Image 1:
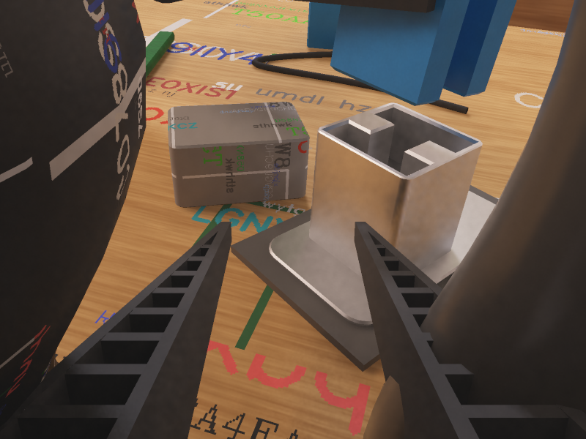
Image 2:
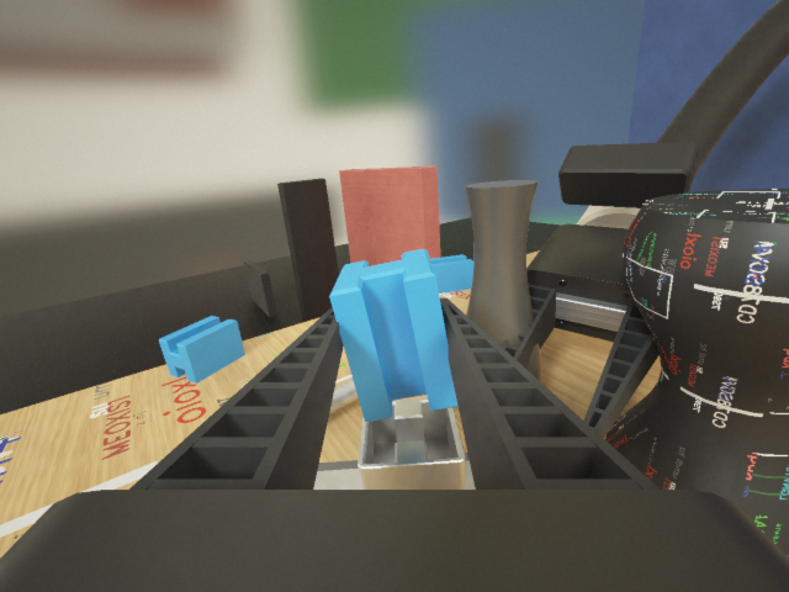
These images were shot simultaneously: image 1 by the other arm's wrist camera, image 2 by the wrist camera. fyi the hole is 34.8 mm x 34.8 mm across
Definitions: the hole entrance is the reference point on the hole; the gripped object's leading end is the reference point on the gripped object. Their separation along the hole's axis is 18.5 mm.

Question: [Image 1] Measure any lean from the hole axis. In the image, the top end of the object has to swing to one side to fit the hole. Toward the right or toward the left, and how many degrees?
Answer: Toward the left, 4°
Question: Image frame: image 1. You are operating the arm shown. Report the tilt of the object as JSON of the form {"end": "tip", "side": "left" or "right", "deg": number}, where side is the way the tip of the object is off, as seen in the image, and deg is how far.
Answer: {"end": "tip", "side": "left", "deg": 4}
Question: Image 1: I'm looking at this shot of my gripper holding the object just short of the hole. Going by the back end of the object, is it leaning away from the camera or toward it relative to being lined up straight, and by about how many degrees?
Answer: Away from the camera, 5°
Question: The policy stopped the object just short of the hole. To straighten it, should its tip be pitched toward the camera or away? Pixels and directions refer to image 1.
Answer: Its tip should be pitched away from the camera.
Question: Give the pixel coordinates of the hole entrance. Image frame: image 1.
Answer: (399, 135)
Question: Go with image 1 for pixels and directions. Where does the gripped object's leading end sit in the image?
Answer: (406, 82)
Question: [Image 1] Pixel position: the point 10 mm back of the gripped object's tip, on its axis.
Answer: (415, 48)
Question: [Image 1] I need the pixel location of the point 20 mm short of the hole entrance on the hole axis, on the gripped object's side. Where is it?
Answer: (410, 76)
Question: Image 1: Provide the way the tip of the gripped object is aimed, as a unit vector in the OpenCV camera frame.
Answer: [-0.14, 0.84, 0.53]
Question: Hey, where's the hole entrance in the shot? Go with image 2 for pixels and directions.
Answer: (409, 427)
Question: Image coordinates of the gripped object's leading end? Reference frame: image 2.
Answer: (410, 389)
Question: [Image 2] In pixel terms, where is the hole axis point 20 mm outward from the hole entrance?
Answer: (405, 386)
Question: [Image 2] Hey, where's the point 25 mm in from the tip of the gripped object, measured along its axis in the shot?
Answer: (397, 333)
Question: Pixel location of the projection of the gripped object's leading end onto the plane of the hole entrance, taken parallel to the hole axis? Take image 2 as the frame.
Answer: (413, 427)
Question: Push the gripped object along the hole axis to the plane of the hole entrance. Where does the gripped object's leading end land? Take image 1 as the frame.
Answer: (396, 136)
